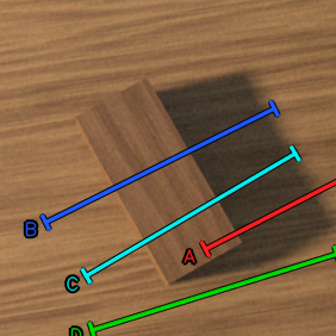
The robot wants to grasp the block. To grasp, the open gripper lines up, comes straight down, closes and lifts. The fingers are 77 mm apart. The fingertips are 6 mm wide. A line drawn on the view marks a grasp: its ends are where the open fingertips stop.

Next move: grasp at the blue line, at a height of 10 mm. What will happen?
It's held firmly, and lifts cleanly.
